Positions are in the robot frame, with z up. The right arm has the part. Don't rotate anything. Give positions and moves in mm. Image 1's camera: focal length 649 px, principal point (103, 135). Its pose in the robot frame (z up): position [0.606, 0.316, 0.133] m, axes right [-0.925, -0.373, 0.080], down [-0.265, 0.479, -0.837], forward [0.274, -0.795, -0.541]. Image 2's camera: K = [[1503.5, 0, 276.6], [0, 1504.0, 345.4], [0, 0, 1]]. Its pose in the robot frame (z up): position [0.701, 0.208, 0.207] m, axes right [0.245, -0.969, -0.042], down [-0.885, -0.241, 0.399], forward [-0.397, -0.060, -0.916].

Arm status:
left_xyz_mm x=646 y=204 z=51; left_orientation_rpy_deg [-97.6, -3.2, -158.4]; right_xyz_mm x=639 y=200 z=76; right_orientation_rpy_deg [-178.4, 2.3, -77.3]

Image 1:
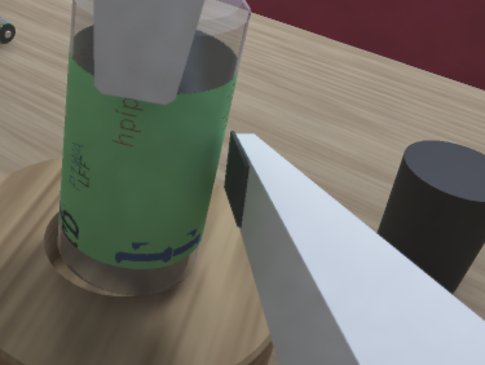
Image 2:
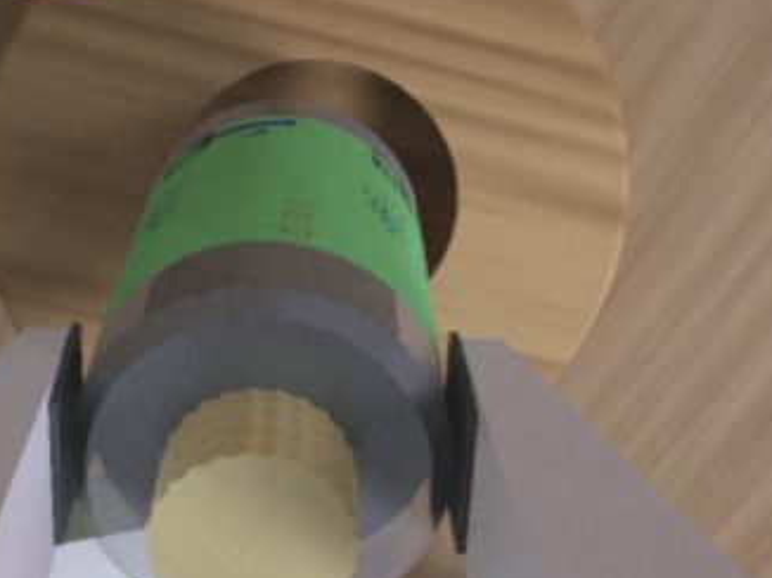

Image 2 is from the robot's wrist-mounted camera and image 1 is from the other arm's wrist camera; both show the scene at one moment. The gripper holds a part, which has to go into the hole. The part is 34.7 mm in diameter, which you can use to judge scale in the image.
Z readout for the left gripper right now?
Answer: 51
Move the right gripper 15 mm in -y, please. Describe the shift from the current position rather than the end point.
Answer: x=0 y=-15 z=0
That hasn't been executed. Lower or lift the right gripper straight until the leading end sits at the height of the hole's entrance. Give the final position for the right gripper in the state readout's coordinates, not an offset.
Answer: x=639 y=200 z=74
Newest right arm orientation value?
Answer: [-178.4, 2.3, -77.3]
